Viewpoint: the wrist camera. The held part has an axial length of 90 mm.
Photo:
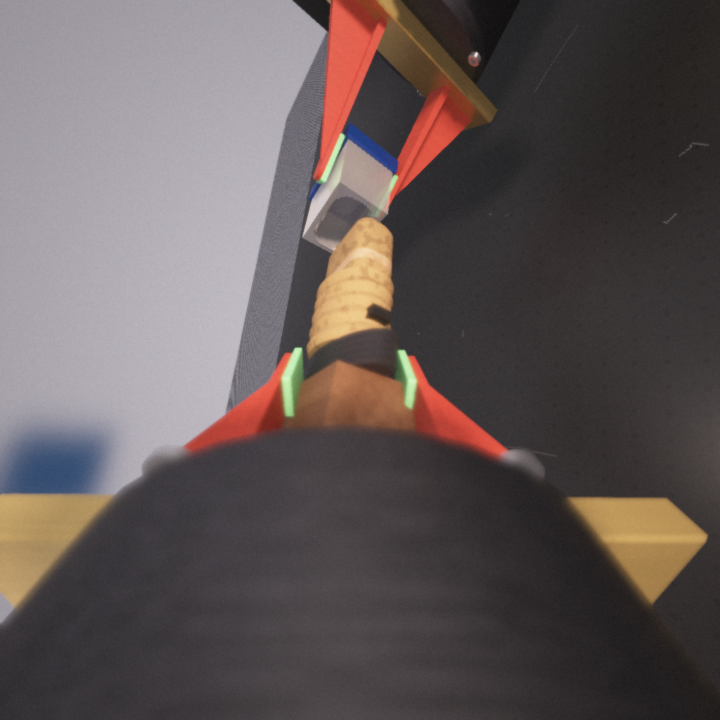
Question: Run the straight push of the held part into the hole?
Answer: No. Tilt the held part's tail end 3° farther from the camera, pivoting on its tip. Move the held part 9.1 mm left and 14.7 mm farther from the camera. Then slide it straight in.
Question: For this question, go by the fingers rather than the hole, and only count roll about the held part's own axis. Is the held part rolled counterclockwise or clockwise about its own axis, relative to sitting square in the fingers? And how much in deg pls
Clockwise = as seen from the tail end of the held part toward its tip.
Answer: clockwise, 31°
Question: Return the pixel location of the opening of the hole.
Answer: (342, 226)
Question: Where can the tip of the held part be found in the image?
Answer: (360, 244)
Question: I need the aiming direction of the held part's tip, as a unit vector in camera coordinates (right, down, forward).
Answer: [0.09, -0.90, 0.42]
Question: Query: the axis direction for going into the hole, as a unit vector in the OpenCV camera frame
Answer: [0.12, -0.92, 0.37]
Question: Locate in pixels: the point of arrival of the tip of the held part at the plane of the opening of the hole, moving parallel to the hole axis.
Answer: (366, 205)
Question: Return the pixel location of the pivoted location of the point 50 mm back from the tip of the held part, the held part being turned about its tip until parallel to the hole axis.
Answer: (342, 360)
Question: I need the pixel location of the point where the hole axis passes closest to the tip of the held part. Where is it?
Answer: (334, 264)
